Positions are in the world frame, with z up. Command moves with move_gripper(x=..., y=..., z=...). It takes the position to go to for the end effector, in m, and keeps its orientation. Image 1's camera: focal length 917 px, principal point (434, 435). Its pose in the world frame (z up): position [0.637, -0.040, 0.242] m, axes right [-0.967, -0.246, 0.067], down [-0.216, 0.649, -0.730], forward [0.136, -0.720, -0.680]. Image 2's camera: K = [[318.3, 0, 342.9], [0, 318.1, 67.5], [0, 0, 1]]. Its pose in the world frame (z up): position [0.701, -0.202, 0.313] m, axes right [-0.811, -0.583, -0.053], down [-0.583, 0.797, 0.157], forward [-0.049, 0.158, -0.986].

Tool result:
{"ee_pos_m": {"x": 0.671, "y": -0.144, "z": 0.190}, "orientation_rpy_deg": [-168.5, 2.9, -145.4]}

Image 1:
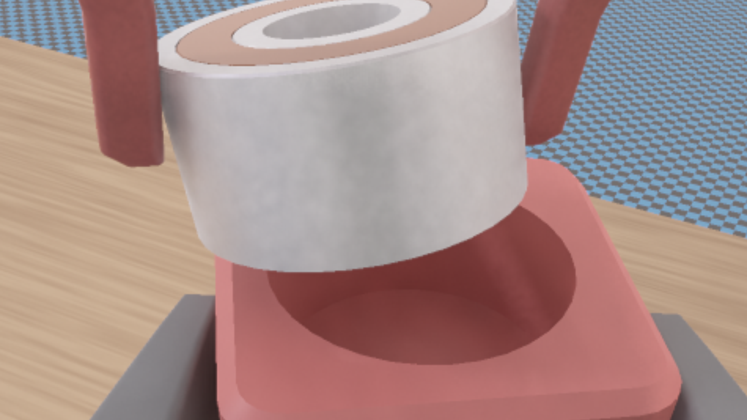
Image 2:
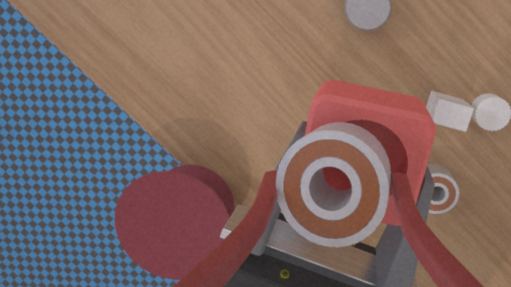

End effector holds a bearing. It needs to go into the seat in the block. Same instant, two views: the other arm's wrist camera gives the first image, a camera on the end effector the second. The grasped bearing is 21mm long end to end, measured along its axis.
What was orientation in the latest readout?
[-168.5, 2.9, -145.4]
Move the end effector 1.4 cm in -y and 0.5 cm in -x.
move_gripper(x=0.666, y=-0.158, z=0.190)
